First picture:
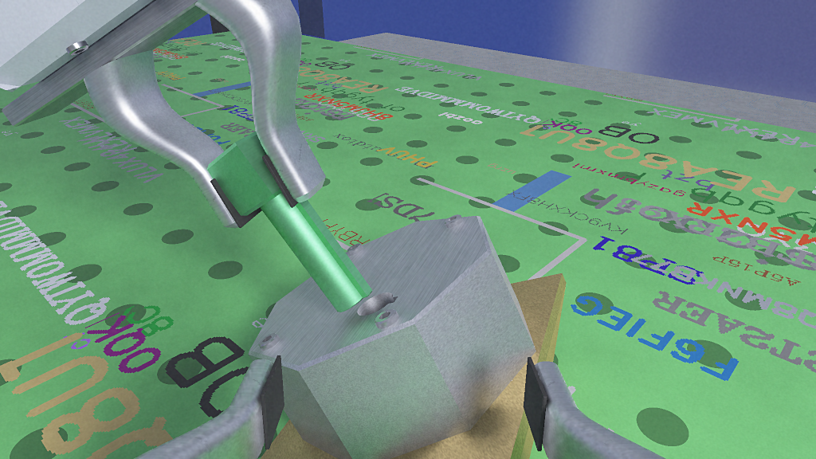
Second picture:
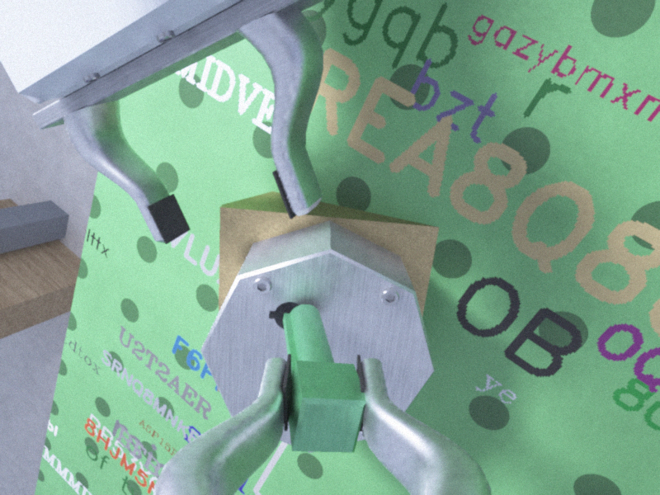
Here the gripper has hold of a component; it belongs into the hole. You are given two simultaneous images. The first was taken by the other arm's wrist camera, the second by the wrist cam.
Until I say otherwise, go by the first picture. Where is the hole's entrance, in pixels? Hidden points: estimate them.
(375, 303)
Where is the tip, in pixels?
(353, 300)
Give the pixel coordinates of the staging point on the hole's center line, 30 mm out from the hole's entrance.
(327, 216)
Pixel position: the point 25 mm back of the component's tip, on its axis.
(304, 233)
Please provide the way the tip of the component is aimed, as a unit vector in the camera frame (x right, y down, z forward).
[0.55, 0.81, 0.20]
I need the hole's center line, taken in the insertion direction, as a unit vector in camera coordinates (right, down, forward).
[0.43, 0.86, 0.28]
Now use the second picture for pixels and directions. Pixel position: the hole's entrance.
(290, 316)
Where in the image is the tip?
(304, 318)
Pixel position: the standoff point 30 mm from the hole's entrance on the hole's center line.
(282, 363)
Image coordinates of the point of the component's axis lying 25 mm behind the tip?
(313, 357)
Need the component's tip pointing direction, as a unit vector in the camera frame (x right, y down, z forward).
[-0.16, -0.35, 0.92]
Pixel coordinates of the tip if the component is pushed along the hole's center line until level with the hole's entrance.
(304, 313)
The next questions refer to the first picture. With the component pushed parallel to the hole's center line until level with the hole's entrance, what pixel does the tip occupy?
(358, 309)
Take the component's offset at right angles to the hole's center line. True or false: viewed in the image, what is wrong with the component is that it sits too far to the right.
False
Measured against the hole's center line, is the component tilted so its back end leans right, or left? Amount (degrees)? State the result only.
7° left
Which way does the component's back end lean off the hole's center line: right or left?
left
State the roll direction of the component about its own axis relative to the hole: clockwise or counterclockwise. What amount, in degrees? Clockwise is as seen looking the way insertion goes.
5° clockwise
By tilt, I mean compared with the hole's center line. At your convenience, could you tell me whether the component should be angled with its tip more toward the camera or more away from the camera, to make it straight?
Away
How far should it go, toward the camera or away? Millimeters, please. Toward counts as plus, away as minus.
+2.2 mm
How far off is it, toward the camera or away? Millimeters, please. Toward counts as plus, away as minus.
-2.2 mm
